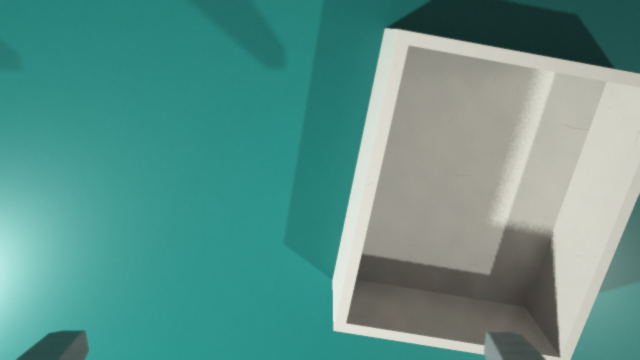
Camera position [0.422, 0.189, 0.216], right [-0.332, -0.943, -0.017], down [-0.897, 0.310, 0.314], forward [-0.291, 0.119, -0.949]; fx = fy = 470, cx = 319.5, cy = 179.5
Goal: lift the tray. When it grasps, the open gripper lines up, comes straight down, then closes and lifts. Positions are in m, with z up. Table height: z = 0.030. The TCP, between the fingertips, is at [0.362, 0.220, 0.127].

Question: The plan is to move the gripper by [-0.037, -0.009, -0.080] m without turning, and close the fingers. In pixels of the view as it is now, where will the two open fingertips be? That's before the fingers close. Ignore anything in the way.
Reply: [245, 283] and [465, 283]

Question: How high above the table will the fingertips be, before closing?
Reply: 0.018 m

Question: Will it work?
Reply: Yes

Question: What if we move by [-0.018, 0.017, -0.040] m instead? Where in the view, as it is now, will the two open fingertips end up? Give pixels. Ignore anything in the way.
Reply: [128, 321] and [406, 321]

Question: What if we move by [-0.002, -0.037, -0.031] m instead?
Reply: [261, 240] and [583, 240]

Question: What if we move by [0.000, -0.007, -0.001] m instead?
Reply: [116, 329] and [515, 330]

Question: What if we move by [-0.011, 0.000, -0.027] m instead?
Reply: [151, 311] and [463, 311]

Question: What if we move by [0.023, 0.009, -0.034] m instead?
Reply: [77, 206] and [394, 205]

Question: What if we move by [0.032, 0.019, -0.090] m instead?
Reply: [119, 142] and [346, 141]
